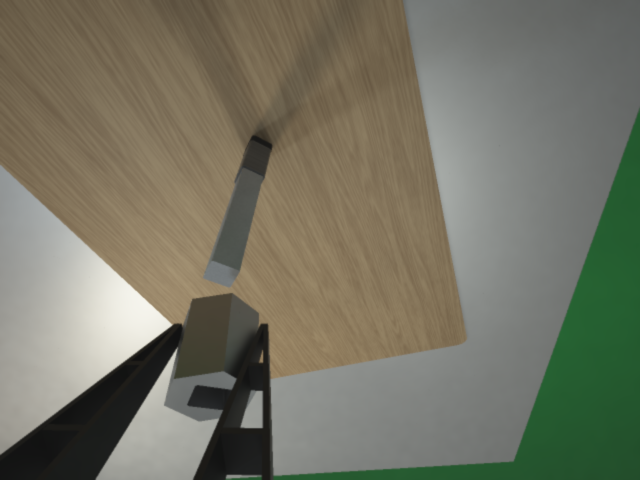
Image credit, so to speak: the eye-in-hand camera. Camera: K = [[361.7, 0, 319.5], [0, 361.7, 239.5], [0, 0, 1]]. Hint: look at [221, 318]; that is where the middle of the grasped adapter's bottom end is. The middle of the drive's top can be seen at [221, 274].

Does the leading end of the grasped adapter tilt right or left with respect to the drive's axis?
Left

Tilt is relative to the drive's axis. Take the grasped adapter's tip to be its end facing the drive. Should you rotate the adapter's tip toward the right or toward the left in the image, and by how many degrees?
Toward the right, 5°
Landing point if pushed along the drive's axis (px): [229, 289]
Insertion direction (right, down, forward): [0.01, -0.66, 0.75]

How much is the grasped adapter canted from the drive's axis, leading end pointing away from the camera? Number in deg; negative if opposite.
+7

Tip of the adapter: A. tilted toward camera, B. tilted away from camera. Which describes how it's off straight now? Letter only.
B
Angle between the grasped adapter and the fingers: 20 deg
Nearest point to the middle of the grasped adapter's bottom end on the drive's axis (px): [212, 303]
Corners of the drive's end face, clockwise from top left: [211, 260], [240, 271], [229, 288], [202, 278]
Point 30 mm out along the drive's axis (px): [203, 334]
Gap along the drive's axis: 15.8 mm
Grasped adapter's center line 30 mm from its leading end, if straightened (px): [202, 387]

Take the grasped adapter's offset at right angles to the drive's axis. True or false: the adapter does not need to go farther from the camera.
True

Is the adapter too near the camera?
No
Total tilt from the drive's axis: 9 deg
